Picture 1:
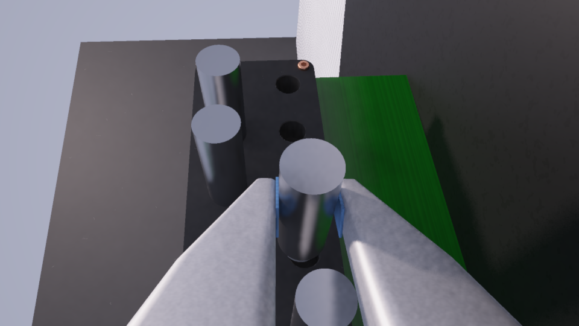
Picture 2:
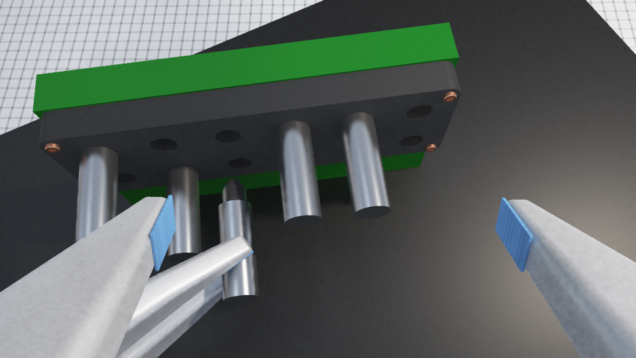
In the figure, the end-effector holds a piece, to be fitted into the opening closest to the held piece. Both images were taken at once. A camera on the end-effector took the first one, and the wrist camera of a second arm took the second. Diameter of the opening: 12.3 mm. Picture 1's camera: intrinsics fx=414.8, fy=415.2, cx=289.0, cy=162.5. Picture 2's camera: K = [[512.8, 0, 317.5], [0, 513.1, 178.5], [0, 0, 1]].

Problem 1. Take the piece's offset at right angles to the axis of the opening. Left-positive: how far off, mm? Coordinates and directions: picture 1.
1.9 mm
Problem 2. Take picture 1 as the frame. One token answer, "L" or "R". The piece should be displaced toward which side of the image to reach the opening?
R
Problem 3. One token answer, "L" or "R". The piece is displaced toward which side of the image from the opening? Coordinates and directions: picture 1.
L
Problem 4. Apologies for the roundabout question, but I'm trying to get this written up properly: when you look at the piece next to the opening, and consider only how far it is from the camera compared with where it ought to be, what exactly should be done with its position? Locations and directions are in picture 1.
Move it farther from the camera
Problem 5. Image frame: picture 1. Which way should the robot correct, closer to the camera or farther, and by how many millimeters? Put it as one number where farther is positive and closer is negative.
+4.0 mm
